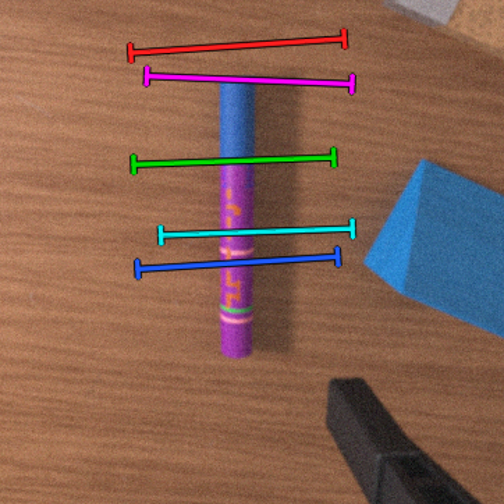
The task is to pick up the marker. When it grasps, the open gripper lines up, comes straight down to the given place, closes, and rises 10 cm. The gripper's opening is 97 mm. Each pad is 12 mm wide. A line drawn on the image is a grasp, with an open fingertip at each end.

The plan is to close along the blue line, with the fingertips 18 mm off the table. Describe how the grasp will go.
The fingers miss it, and close on air.
